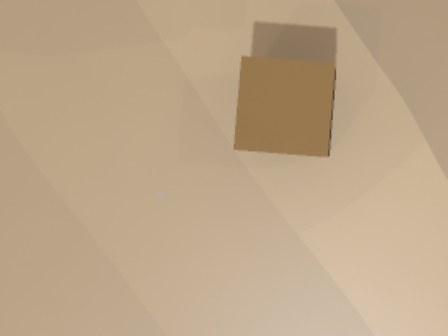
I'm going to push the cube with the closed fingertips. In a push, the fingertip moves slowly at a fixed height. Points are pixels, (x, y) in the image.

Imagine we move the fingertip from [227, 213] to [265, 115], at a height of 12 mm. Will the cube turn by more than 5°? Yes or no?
Yes
